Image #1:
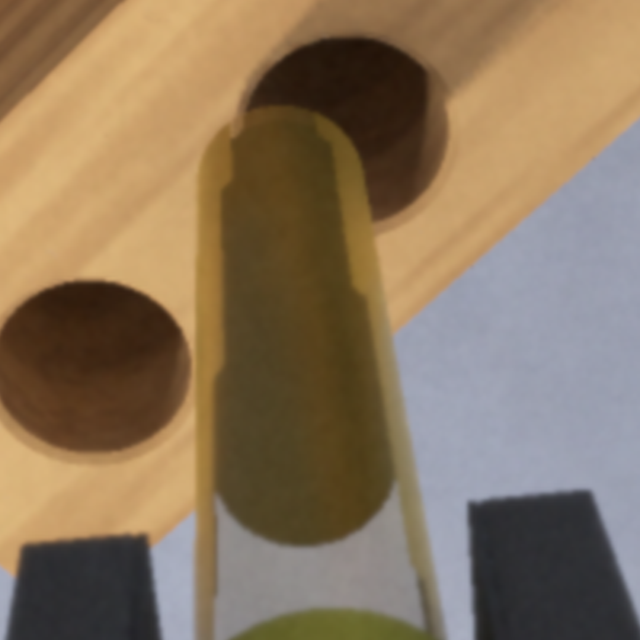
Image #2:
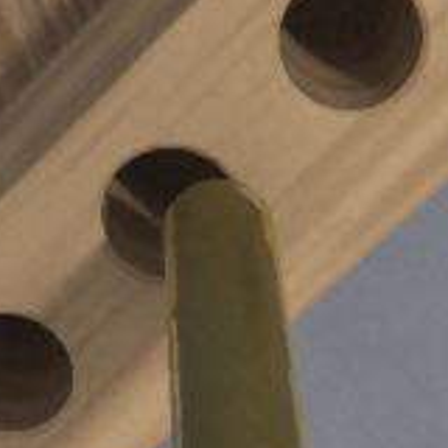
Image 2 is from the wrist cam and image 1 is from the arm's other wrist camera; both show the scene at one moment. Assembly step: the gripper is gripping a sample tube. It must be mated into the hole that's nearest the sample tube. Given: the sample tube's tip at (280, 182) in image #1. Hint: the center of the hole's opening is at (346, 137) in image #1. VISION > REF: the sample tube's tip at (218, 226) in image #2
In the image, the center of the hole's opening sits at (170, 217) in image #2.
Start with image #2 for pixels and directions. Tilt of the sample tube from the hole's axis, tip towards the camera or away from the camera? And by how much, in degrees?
towards, 6 degrees
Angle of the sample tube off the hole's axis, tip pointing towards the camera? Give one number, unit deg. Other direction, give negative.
6
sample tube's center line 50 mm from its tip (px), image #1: (302, 430)
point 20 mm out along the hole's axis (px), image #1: (362, 239)
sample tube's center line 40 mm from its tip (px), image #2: (236, 399)
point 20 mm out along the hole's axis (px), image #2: (172, 278)
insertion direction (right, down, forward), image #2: [-0.09, -0.51, 0.85]
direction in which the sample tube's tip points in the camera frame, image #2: [-0.10, -0.59, 0.80]
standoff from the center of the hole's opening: 0.0064 m
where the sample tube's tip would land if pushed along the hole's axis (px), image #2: (217, 208)
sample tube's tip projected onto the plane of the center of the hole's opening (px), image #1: (277, 150)
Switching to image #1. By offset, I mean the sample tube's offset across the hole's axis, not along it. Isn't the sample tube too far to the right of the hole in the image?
No
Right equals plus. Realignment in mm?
6.1 mm
